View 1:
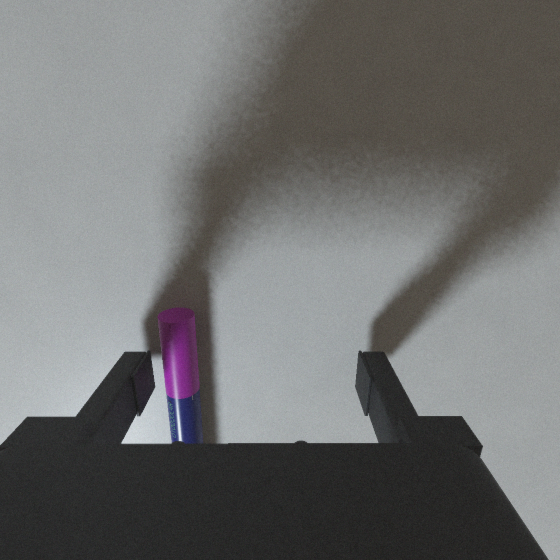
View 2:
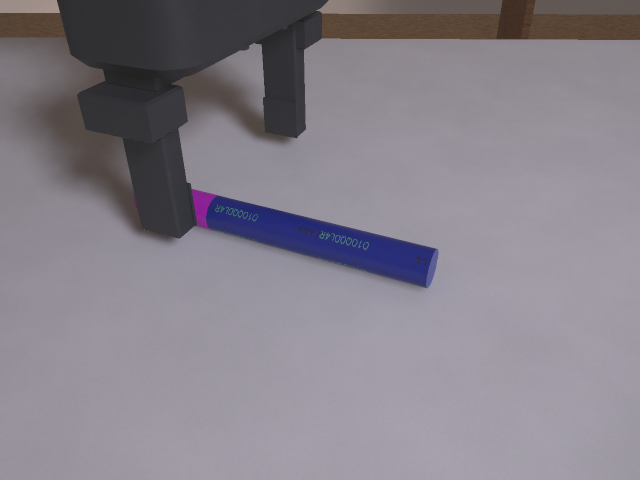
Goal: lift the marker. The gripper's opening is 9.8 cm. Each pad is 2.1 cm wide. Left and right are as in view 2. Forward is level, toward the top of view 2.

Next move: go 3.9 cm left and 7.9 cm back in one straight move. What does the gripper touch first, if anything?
The marker
